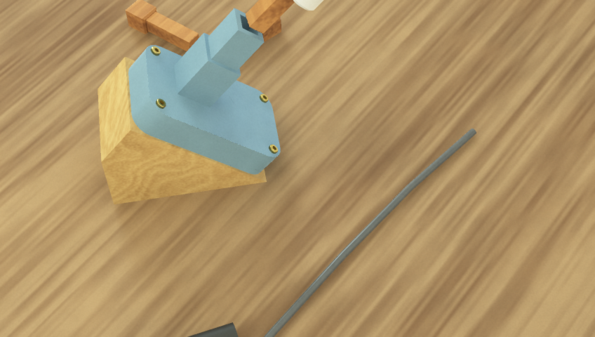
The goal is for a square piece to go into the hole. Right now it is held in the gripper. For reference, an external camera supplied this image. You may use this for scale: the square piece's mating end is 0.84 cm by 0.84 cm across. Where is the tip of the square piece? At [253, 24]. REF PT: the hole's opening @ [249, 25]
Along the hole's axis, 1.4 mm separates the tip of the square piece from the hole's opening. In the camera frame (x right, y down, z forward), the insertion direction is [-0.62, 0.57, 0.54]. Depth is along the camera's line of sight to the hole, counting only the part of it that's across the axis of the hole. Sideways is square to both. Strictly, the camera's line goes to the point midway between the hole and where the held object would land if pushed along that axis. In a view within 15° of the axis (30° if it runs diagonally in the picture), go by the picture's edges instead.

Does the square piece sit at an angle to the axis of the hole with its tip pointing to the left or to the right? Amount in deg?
1° left
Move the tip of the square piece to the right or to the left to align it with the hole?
left
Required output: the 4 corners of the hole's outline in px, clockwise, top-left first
[239, 14], [255, 22], [258, 35], [242, 28]
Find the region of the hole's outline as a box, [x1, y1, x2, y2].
[239, 14, 258, 35]
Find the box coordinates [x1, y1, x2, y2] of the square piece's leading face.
[244, 14, 262, 34]
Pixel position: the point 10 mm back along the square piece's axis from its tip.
[268, 9]
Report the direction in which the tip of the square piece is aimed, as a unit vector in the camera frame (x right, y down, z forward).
[-0.66, 0.59, 0.46]
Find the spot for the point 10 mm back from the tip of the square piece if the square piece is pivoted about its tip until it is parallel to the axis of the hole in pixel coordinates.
[267, 10]
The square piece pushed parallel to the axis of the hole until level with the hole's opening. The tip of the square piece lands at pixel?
[251, 26]
